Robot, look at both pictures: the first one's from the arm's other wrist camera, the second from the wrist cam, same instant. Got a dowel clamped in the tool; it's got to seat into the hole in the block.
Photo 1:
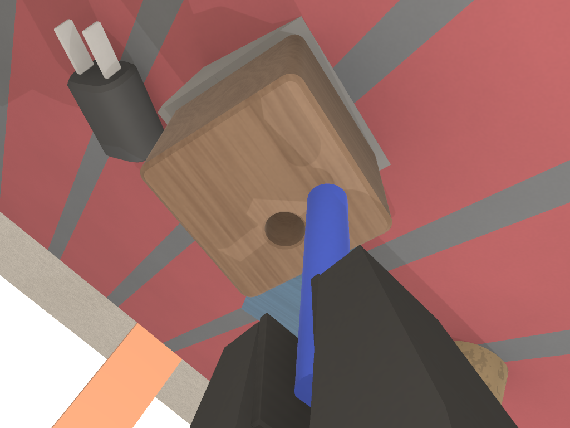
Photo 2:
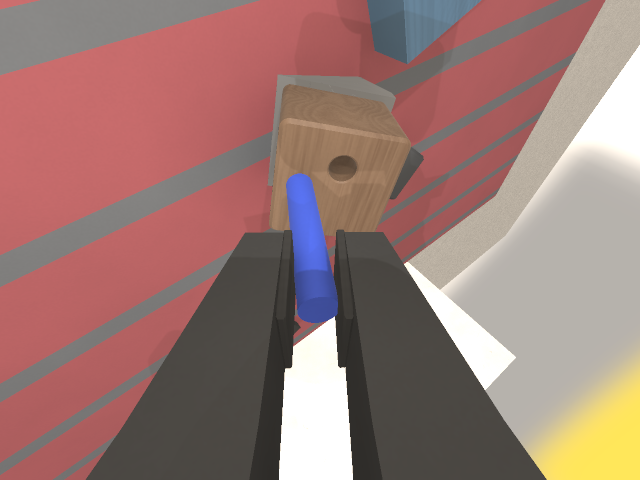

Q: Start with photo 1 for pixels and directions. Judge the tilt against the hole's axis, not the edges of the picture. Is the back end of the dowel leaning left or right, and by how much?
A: Left, 2°
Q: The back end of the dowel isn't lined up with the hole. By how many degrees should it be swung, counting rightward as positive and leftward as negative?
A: +2°
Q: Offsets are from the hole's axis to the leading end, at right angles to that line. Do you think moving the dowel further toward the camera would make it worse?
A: Yes
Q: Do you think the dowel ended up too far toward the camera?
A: Yes
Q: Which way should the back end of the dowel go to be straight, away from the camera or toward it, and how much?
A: Toward the camera, 4 degrees.
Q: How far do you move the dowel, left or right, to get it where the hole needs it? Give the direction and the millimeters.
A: 8.8 mm left
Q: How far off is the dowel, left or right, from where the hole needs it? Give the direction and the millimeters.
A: 8.8 mm right
